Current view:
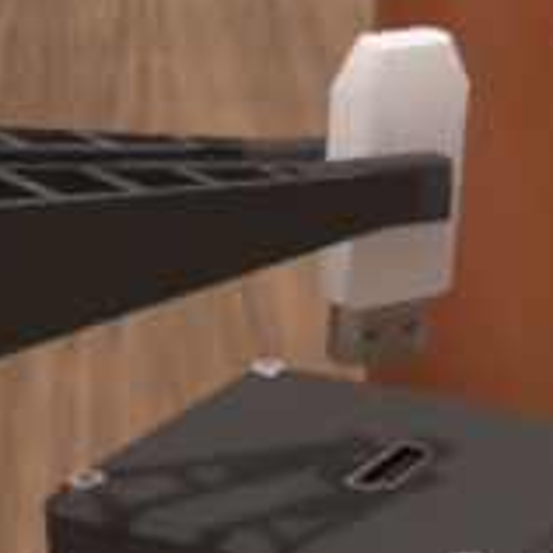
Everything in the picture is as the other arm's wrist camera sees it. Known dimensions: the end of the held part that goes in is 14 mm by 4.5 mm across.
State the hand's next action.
Tilt the held part's tail end 5° to the left and 3° away from the viewer, pivoting on its tip. Roll it 27° anticlockwise, as seen from its tail end. Shift the held part 2 mm to the right and 3 mm away from the viewer. Then guide it straight in.
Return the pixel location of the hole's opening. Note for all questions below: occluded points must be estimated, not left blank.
(393, 466)
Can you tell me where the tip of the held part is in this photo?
(379, 354)
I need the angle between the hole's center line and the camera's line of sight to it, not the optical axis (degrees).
67
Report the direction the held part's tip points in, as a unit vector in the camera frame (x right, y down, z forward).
[-0.09, 0.92, 0.39]
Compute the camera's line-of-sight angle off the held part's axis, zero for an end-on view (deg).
66
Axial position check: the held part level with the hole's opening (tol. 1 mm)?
no
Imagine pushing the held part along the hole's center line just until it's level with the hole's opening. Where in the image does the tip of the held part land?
(381, 474)
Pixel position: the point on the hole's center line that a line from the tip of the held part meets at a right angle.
(391, 346)
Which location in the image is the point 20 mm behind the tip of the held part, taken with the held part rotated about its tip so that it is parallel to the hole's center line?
(375, 209)
